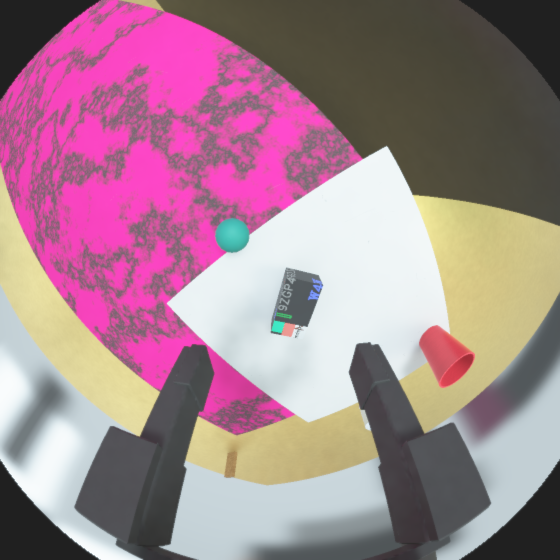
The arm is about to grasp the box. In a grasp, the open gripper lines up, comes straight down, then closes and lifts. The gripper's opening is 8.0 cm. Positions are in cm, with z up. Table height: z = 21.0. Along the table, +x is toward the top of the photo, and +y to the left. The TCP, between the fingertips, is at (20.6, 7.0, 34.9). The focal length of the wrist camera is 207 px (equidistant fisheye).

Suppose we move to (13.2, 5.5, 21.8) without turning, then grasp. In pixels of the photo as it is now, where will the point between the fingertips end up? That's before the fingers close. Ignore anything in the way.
(292, 328)

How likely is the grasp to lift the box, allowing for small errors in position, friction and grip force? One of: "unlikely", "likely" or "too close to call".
too close to call
